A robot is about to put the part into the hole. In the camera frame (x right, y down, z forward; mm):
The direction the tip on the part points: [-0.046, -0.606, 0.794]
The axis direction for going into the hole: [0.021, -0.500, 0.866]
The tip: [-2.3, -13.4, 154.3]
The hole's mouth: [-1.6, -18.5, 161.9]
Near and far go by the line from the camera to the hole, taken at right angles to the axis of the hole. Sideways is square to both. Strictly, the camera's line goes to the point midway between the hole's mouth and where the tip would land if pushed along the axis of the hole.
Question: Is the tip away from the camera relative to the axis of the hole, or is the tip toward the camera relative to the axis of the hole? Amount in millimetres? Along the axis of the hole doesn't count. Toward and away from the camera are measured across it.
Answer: Away, 1 mm
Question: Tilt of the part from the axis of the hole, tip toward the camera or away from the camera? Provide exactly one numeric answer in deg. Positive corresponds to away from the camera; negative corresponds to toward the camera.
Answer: -7
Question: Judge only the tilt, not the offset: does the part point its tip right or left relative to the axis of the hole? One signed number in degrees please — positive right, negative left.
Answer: -4
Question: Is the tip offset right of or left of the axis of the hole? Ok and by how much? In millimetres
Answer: 0 mm
